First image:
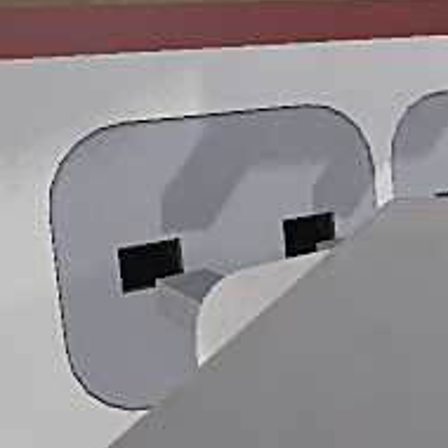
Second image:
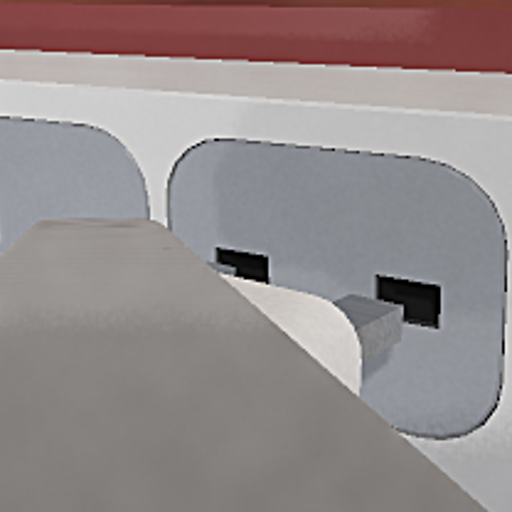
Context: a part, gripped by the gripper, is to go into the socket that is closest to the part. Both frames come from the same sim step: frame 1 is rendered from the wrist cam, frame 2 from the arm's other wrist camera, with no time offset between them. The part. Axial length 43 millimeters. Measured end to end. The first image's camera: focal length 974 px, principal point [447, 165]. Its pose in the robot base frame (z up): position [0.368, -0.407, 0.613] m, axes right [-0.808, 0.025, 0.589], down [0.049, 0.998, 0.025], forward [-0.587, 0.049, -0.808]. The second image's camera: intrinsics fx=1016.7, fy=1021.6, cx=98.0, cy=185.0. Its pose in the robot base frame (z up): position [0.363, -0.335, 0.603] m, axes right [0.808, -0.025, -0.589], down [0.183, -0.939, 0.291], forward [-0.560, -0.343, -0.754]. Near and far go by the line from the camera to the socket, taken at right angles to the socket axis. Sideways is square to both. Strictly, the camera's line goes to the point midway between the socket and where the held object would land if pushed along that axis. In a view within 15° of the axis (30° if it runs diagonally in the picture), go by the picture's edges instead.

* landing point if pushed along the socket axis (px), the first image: [236, 263]
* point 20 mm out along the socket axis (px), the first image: [308, 266]
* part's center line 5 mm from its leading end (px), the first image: [284, 279]
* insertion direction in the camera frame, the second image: [0.59, -0.29, 0.75]
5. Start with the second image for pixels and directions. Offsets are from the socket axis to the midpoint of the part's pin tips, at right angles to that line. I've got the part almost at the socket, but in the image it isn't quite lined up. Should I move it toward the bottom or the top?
bottom
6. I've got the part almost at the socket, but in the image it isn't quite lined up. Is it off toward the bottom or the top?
top
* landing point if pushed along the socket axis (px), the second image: [320, 272]
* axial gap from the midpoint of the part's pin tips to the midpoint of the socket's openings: 7.7 mm
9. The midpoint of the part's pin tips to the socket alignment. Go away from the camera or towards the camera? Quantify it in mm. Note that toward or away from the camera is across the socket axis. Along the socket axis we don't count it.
1.3 mm away
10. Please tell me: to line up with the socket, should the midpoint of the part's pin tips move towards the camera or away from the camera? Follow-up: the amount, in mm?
1.3 mm away
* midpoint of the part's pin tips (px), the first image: [262, 269]
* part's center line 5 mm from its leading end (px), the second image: [268, 305]
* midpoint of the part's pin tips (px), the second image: [292, 295]
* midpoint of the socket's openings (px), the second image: [320, 285]
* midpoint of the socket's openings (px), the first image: [235, 249]
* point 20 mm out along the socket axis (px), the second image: [242, 352]
